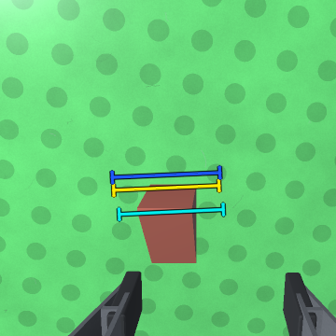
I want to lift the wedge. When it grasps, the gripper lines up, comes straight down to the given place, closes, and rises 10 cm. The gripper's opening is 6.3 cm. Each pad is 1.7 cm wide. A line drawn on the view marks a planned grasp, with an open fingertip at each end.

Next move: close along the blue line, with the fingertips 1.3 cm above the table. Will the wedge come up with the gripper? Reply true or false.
false
